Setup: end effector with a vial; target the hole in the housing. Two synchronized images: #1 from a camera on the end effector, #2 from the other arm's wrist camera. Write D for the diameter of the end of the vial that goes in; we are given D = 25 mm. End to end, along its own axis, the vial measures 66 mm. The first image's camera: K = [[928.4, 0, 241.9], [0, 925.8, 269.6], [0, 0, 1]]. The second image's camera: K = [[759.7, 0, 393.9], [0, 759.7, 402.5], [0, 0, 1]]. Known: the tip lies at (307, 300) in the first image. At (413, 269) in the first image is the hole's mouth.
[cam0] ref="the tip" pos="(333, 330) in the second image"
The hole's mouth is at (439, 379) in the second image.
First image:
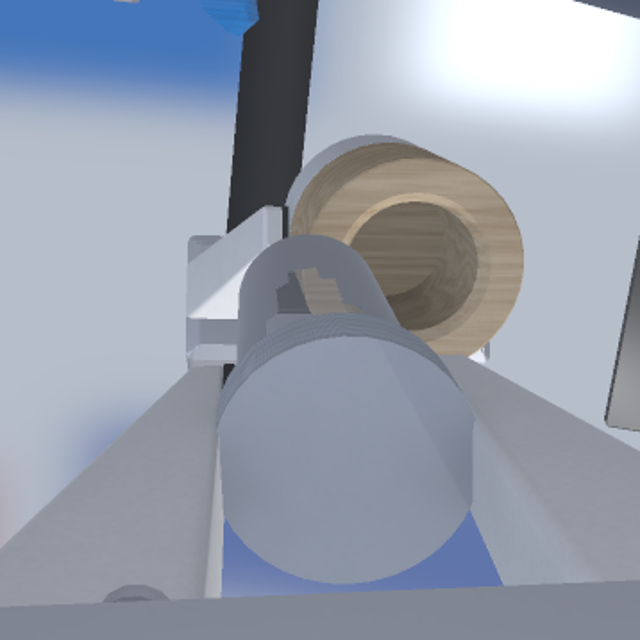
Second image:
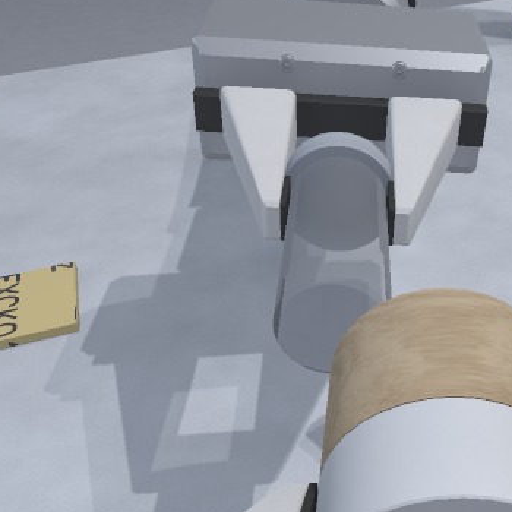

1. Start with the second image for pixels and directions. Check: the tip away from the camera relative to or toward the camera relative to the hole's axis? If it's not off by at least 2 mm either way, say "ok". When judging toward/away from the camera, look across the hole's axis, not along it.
Toward
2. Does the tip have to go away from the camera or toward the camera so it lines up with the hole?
Away
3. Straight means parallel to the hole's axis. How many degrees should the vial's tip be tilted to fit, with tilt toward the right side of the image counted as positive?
-2°
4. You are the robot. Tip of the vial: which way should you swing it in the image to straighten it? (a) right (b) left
b
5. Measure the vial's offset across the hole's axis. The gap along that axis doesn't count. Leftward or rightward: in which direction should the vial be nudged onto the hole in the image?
Rightward
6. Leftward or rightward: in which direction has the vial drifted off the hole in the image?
Leftward
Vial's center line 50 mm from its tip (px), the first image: (333, 409)
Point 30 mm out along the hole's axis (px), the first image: (453, 312)
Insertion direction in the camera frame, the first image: [-0.03, -0.23, 0.97]
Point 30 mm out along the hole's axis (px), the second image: (433, 296)
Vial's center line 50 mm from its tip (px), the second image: (338, 213)
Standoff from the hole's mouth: 12 mm
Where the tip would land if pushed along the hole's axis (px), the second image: (329, 367)
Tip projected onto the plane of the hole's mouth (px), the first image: (301, 283)
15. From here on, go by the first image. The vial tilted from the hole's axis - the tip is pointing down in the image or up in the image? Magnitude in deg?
Up, 1°
